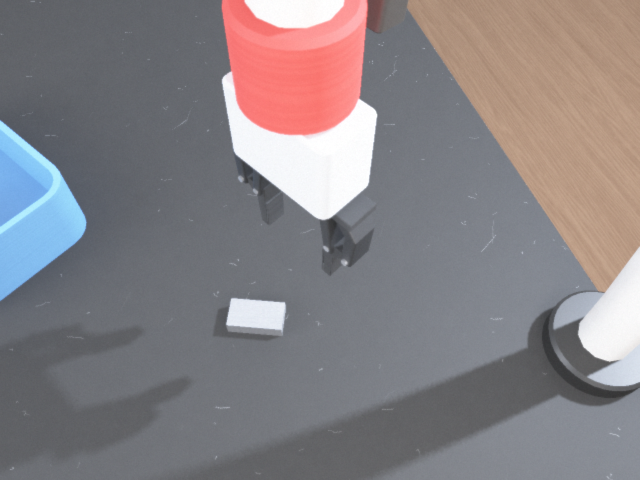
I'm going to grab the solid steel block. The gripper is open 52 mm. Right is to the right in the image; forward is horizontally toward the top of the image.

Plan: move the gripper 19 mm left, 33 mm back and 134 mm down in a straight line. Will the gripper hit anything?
Yes
